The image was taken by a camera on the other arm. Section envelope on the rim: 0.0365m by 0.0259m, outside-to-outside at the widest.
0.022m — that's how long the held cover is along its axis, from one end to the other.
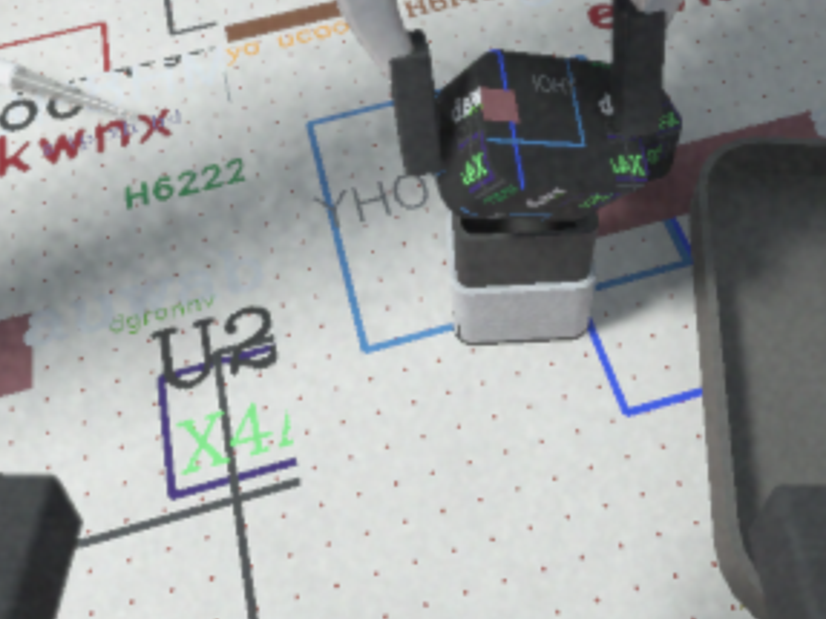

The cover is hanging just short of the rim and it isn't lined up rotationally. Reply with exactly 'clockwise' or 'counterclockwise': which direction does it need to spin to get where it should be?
clockwise

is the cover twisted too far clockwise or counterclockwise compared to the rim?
counterclockwise

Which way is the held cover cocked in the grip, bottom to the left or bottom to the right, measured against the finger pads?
left

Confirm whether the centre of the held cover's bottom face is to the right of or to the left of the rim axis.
left

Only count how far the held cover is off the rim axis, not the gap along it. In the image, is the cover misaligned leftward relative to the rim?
Yes

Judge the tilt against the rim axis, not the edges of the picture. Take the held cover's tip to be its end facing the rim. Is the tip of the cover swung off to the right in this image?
No.

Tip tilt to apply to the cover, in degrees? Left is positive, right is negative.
-32°

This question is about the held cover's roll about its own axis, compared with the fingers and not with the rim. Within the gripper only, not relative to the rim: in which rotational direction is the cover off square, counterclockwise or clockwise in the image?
Clockwise

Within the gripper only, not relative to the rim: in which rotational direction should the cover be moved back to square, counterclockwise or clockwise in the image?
Counterclockwise

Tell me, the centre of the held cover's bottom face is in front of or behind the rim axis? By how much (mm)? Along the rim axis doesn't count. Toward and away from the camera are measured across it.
in front, 1 mm

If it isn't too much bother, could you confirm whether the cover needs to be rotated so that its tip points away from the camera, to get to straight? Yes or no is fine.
No

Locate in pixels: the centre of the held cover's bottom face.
[510, 155]

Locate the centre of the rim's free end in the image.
[521, 194]

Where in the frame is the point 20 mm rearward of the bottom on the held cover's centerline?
[558, 124]

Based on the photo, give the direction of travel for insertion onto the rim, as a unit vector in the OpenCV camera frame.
[0.07, 0.59, 0.80]

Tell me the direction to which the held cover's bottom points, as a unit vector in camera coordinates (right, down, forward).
[-0.45, 0.34, 0.82]

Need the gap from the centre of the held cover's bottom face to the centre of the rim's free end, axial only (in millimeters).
18 mm

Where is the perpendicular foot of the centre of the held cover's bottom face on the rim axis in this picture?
[523, 151]

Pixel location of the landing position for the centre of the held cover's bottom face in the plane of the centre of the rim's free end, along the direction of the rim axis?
[509, 198]

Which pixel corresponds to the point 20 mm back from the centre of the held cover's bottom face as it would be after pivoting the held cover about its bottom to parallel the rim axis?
[511, 102]
